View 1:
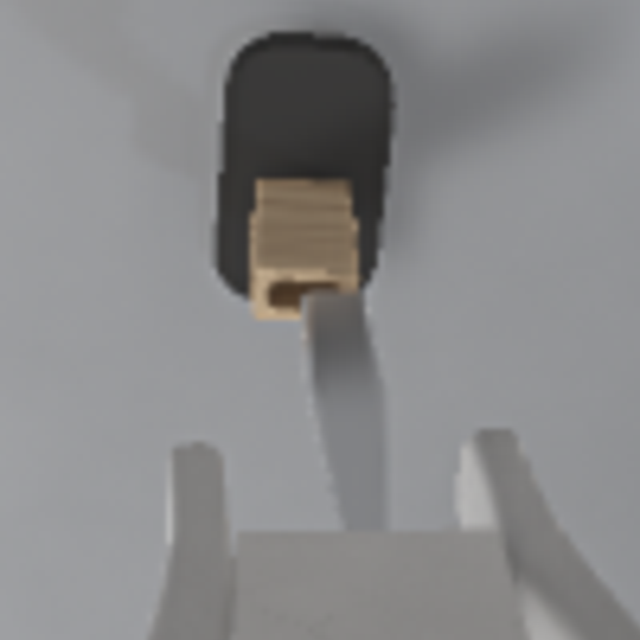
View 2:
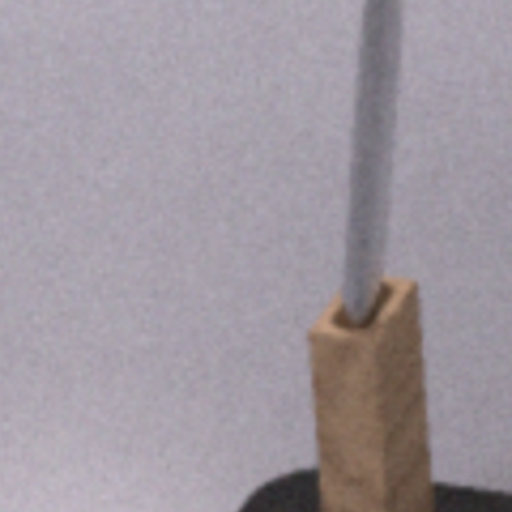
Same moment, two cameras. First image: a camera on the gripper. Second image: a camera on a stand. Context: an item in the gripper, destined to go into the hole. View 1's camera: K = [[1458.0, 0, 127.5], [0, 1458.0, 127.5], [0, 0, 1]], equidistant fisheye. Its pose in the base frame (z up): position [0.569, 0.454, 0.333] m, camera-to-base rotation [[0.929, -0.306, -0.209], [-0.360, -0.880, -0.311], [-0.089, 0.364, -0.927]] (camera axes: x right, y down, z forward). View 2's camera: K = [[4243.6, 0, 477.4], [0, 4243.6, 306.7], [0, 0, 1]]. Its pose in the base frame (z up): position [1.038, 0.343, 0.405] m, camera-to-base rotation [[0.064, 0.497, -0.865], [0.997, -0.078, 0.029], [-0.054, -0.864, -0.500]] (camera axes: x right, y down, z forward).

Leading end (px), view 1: (332, 295)
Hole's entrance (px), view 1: (305, 296)
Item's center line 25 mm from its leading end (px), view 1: (341, 353)
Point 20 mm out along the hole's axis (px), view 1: (308, 357)
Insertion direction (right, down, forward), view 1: [0.09, -0.36, 0.93]
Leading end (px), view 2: (361, 308)
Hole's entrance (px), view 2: (363, 305)
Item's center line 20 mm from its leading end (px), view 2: (370, 182)
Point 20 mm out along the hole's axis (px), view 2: (353, 176)
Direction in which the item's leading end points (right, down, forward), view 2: [-0.07, 0.84, 0.54]
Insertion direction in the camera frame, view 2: [0.05, 0.86, 0.50]
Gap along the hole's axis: 2.1 mm
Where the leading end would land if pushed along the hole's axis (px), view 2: (362, 322)
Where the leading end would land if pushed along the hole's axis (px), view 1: (332, 289)
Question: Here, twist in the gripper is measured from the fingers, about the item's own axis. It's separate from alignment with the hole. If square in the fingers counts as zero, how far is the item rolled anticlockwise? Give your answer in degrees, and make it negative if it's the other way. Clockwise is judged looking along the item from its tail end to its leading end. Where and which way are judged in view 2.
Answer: -0.6
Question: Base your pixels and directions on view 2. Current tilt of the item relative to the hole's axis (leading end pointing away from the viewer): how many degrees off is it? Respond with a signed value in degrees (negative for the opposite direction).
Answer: +3.1
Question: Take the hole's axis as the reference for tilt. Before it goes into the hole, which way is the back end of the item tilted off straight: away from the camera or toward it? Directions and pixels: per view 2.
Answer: The back end is tilted 3.1° toward the camera.
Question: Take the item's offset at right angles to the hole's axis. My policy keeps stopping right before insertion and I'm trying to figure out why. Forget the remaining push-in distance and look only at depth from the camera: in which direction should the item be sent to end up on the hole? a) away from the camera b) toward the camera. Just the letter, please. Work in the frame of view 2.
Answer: a
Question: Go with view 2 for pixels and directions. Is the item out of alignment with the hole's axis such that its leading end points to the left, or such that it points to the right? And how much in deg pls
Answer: 7.1 deg left
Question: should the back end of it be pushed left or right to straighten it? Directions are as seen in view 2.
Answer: left
